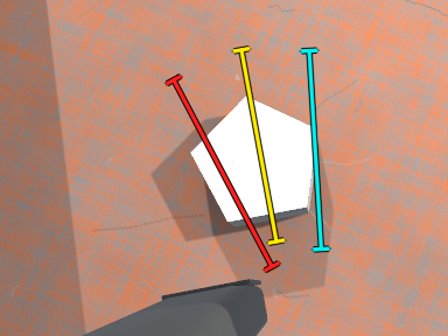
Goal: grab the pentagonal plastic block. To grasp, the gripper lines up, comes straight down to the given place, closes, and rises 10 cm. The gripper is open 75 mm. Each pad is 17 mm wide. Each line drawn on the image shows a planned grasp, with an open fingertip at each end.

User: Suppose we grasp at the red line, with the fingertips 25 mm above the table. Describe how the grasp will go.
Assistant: The fingers miss it, and close on air.
